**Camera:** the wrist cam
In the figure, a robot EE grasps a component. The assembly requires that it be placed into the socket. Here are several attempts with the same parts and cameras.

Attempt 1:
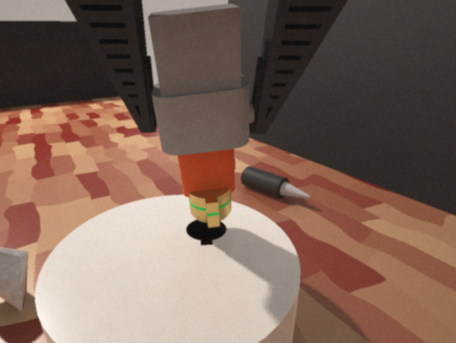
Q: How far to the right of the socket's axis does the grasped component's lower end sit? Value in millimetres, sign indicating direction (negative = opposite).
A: 3
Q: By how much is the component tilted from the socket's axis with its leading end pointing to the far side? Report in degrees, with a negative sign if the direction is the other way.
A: 10
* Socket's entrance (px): (206, 228)
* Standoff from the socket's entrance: 11 mm

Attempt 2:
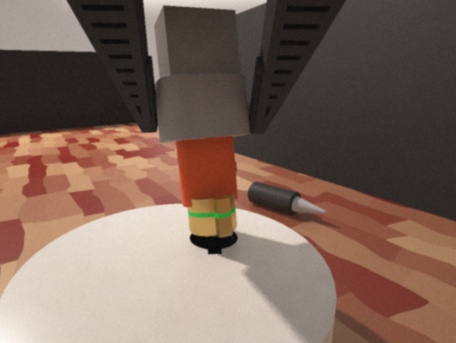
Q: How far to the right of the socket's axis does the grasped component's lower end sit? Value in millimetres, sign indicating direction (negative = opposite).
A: 0
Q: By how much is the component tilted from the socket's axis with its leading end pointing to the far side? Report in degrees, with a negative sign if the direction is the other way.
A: -11
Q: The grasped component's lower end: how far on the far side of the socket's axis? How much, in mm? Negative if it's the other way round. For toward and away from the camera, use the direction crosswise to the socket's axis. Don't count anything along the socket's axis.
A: 0
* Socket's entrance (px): (213, 237)
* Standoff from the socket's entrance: 4 mm

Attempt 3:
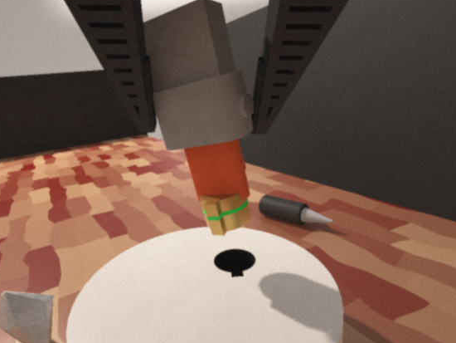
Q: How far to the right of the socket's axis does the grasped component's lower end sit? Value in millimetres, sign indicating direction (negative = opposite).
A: -1
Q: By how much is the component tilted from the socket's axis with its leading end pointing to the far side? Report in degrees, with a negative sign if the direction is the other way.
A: 1
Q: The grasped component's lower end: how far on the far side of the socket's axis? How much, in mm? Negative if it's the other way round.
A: -5
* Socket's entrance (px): (234, 259)
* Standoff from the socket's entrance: 23 mm

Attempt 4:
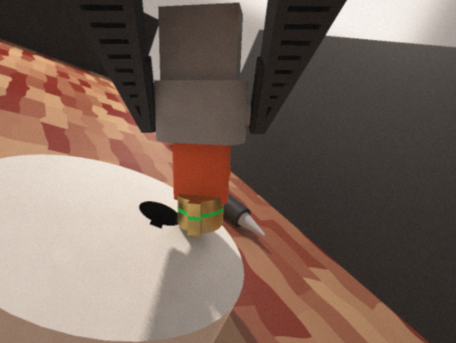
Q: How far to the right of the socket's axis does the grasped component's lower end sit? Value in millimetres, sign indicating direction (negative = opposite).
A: 18
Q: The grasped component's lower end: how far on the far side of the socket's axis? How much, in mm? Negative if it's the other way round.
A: -1
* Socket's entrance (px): (160, 212)
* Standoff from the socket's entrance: 4 mm

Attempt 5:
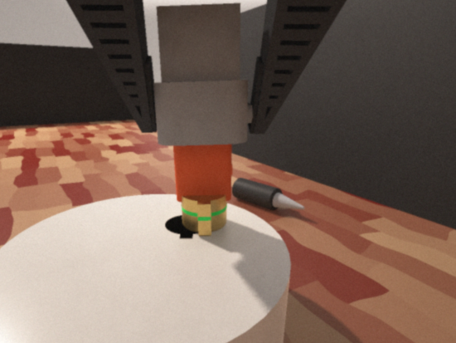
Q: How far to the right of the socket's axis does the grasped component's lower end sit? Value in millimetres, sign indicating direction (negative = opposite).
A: 8
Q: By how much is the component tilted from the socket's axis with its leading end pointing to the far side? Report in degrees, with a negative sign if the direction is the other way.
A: 1
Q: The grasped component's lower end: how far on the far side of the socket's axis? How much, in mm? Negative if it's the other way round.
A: 1
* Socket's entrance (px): (187, 223)
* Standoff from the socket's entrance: 1 mm

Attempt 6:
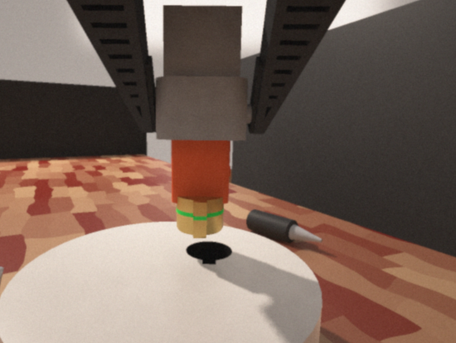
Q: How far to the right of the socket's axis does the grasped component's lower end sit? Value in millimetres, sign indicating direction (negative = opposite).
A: -4
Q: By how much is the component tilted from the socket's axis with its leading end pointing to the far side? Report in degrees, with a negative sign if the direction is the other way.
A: 0
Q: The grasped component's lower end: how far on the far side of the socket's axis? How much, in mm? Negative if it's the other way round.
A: -1
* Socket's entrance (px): (208, 250)
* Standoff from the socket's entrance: 11 mm

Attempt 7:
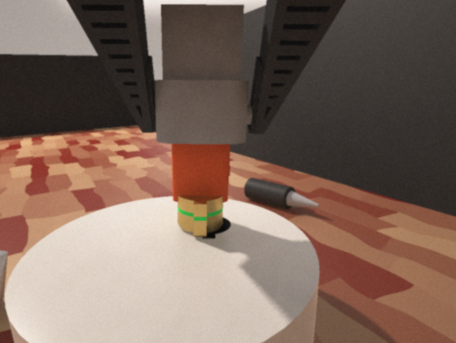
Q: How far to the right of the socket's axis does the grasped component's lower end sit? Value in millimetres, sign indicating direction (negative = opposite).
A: -4
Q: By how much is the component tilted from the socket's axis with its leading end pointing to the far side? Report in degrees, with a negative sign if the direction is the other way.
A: 0
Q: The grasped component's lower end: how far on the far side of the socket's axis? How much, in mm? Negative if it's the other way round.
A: 0
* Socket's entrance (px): (208, 224)
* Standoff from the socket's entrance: 1 mm

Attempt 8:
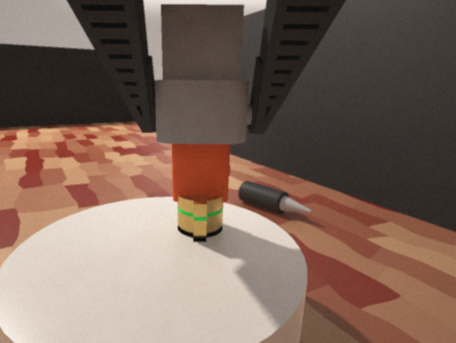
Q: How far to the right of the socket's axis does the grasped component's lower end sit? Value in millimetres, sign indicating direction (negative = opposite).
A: 0
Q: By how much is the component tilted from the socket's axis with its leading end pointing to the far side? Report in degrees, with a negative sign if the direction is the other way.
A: 0
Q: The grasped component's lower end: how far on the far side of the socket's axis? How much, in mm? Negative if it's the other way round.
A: 0
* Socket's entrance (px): (200, 227)
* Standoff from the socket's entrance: 2 mm
